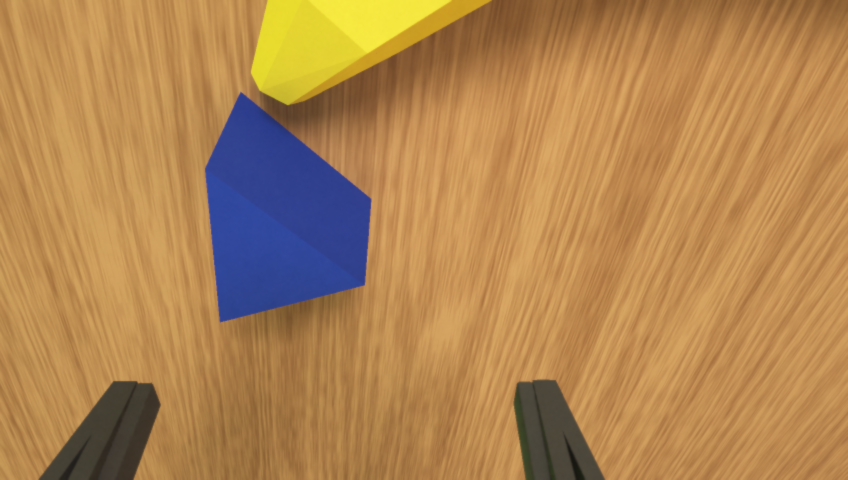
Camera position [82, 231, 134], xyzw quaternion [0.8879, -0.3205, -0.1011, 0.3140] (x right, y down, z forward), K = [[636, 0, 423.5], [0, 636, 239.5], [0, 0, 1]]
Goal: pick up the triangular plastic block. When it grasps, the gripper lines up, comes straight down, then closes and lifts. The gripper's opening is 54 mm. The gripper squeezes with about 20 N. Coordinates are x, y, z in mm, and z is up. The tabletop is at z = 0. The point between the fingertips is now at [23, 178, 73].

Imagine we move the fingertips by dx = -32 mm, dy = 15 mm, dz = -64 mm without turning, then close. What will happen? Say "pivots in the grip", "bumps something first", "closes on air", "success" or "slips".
bumps something first

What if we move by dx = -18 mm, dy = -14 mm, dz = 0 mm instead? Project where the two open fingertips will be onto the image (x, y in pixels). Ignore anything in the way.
[161, 474] and [473, 472]

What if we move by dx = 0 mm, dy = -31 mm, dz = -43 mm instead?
[329, 306] and [565, 306]
